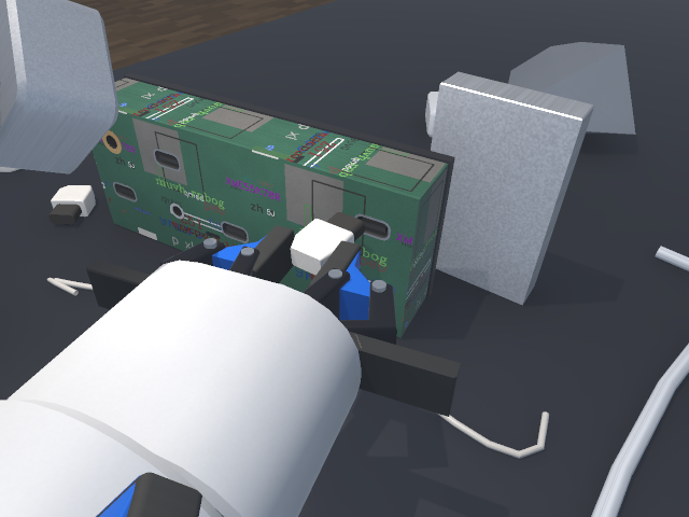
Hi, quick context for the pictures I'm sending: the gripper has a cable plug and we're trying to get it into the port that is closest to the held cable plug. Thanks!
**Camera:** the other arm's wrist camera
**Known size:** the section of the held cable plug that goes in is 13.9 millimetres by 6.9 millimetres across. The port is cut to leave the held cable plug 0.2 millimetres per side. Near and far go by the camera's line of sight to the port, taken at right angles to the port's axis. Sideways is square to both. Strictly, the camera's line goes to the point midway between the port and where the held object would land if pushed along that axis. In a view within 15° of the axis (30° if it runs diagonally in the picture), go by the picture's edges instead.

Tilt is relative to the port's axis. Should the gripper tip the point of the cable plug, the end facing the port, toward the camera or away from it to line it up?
Away from it
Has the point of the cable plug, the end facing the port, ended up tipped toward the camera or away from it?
Toward the camera
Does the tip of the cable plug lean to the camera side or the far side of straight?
It leans to the camera side, by 6°.
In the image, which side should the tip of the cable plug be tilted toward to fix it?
Left
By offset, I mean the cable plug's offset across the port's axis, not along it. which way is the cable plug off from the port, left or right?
left
